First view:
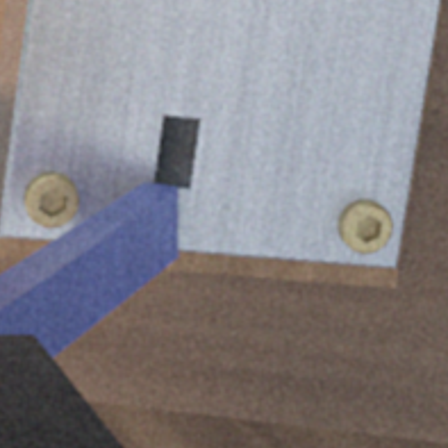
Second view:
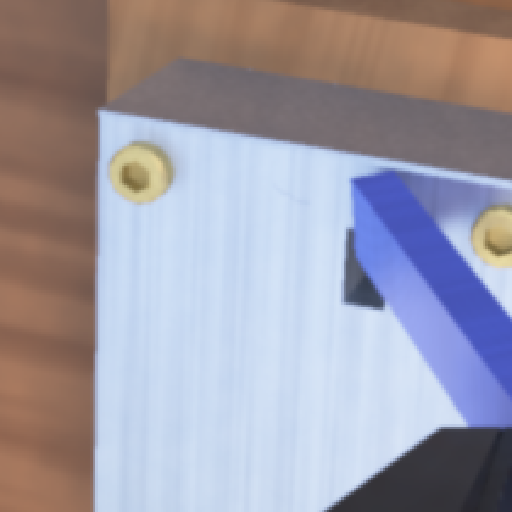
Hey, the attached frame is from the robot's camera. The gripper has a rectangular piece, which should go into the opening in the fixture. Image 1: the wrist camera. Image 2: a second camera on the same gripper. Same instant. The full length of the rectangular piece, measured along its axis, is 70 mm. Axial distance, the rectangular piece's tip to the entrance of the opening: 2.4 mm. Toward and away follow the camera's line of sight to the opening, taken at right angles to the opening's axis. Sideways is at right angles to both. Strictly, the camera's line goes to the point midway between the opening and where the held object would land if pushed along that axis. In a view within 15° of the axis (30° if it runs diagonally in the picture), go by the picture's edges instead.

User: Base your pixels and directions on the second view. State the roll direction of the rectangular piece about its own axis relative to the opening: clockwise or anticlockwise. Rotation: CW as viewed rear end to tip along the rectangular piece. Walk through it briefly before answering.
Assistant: Across its tip, its midline runs from (353, 217) to (396, 209)
Matched to the opening, that would run from (353, 214) to (396, 211)
So it's rolled about 7° anticlockwise
Answer: Anticlockwise

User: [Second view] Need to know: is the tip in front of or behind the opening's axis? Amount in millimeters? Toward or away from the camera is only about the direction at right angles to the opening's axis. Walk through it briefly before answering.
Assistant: The second view: tip at (374, 213), opening at (365, 269)
The first view: tip at (160, 220), opening at (176, 152)
Let g be the gap along the axis, d the offset away from the second view's camera, and s the offset to the right in the second view
s ≈ -3.0 mm
In the second view it looks -4.8 mm out along the axis: 0.54 g + 0.84 d + 0.01 s = -4.8
In the first view it looks -6.6 mm across the axis (right is positive): 0.99 d - 0.16 s = -6.6
Solving: g = 2.3 mm, d = -7.2 mm
Answer: 7.2 mm in front

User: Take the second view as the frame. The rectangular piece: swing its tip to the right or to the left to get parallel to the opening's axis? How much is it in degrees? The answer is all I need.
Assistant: 26 degrees right

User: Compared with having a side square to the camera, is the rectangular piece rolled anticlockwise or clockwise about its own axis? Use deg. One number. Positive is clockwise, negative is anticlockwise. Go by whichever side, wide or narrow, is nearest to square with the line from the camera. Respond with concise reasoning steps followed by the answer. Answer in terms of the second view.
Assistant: Across its tip, its midline runs from (353, 217) to (396, 209)
Square to the camera, that would run from (356, 226) to (393, 200)
So it's rolled about 28° clockwise
Answer: 28
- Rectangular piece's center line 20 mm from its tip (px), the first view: (88, 272)
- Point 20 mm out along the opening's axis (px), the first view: (221, 204)
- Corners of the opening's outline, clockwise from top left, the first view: (163, 114), (200, 118), (190, 189), (152, 186)
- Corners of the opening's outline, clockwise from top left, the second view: (346, 227), (389, 234), (384, 311), (341, 303)
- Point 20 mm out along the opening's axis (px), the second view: (287, 362)
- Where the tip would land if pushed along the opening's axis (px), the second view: (383, 204)
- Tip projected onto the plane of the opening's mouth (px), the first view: (156, 213)
